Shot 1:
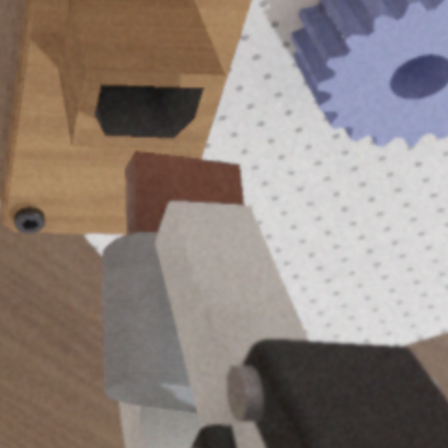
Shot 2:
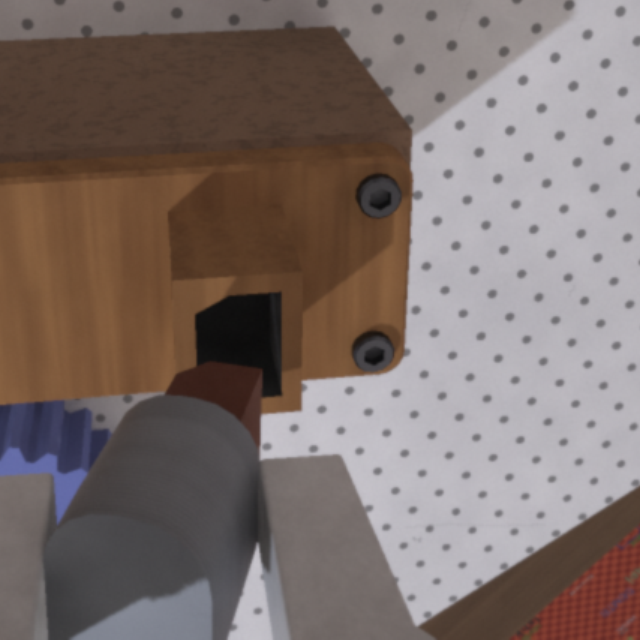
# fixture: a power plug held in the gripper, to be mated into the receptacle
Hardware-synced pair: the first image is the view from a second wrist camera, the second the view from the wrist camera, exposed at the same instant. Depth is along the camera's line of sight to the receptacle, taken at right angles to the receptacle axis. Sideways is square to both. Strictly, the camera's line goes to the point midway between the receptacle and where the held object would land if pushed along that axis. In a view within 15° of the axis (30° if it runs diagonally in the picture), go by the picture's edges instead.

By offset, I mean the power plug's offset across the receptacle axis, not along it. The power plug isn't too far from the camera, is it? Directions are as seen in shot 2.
Yes, it is.
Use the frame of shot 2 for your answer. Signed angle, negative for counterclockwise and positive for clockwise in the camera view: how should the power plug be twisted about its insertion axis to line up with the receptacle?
-2°
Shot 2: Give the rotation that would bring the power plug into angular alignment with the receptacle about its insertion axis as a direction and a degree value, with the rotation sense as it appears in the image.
anticlockwise 2 deg
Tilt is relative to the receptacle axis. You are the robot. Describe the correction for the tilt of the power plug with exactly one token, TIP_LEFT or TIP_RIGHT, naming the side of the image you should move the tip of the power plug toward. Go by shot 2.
TIP_LEFT
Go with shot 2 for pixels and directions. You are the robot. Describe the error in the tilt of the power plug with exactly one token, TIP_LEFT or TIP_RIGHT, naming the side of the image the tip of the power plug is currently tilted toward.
TIP_RIGHT
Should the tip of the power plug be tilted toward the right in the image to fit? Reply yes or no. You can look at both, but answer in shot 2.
no
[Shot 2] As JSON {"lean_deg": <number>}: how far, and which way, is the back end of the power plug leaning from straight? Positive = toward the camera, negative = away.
{"lean_deg": 7}
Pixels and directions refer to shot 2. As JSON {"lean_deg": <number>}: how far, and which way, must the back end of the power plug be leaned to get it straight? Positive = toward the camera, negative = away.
{"lean_deg": -7}
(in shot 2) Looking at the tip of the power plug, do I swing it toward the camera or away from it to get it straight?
Toward
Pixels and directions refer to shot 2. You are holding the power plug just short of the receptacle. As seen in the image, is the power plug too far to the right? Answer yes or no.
No
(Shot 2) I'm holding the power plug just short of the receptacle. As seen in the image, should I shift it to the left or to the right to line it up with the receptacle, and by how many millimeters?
To the right, 3.7 mm
